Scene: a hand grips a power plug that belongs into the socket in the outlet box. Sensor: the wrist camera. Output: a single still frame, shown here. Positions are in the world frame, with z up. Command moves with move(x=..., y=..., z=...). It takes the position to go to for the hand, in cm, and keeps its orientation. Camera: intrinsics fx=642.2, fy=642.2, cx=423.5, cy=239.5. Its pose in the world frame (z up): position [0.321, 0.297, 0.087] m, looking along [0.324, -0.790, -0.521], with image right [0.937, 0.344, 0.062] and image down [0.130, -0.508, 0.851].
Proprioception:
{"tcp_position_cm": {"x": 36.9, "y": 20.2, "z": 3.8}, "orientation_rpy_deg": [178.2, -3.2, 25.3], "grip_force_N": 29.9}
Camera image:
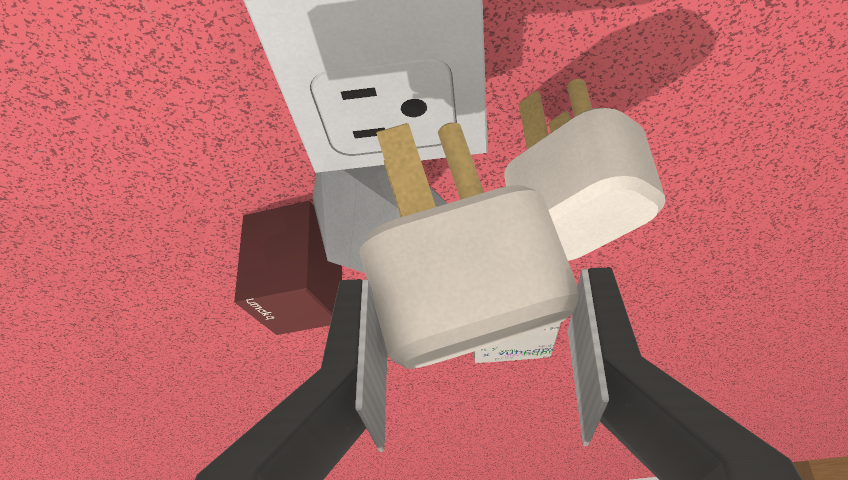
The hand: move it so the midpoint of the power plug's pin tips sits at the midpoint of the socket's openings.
move(x=36.6, y=19.3, z=2.4)
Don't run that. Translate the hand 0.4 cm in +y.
move(x=36.9, y=20.6, z=3.8)
